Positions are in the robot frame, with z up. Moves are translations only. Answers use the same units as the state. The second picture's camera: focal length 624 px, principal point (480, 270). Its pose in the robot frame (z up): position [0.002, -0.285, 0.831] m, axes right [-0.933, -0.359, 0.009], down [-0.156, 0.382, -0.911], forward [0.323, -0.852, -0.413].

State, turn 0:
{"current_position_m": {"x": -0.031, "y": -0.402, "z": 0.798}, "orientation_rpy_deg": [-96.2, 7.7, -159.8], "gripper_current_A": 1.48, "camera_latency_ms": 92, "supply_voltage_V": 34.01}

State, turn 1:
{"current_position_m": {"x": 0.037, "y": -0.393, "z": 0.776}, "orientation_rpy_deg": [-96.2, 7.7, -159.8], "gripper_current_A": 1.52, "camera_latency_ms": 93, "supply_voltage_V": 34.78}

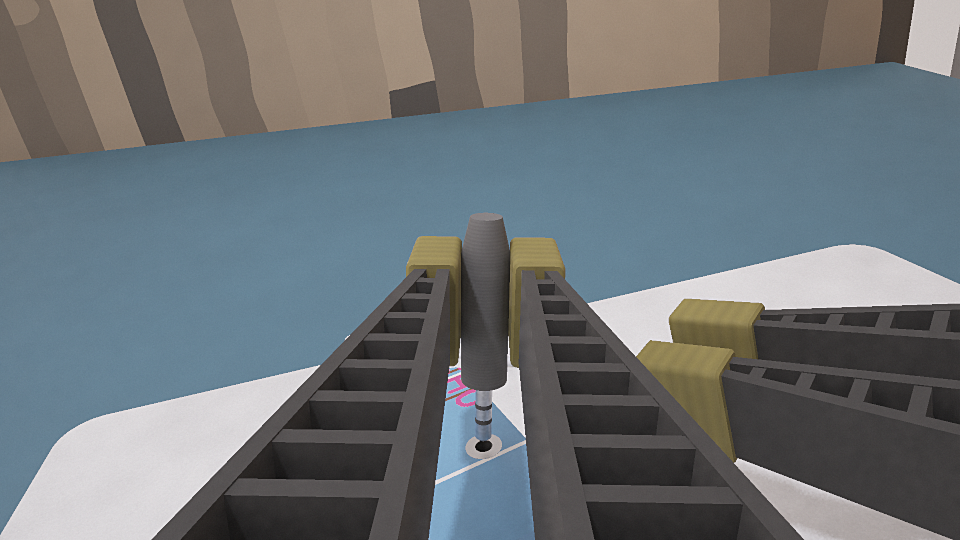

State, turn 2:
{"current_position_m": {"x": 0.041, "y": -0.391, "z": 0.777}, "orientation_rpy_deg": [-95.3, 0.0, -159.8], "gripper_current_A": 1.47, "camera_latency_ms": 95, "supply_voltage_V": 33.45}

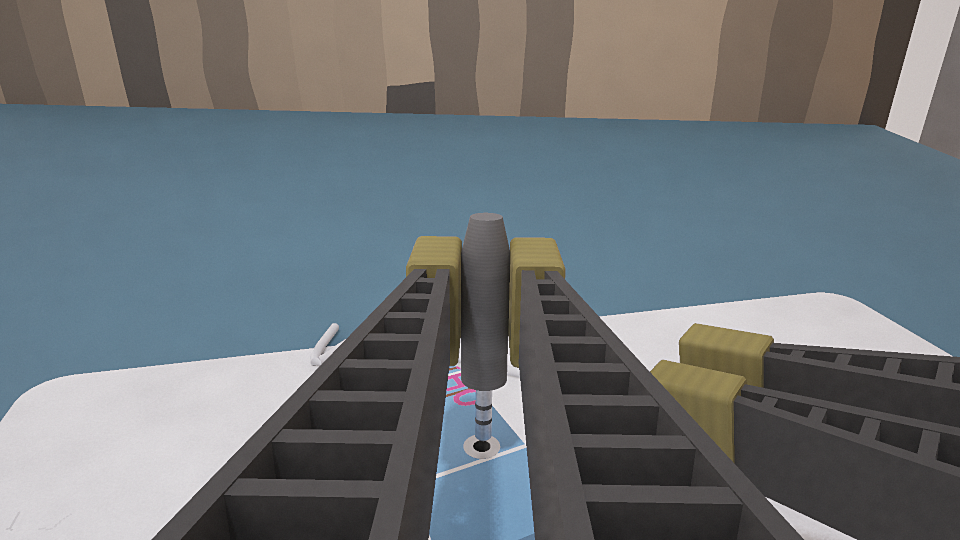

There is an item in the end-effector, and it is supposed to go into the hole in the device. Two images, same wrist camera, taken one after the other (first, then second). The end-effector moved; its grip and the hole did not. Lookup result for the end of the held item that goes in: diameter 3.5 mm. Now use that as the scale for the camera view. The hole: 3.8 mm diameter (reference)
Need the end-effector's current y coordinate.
-0.391 m
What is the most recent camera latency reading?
95 ms
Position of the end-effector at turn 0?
{"x": -0.031, "y": -0.402, "z": 0.798}
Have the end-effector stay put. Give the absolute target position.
{"x": 0.041, "y": -0.391, "z": 0.777}
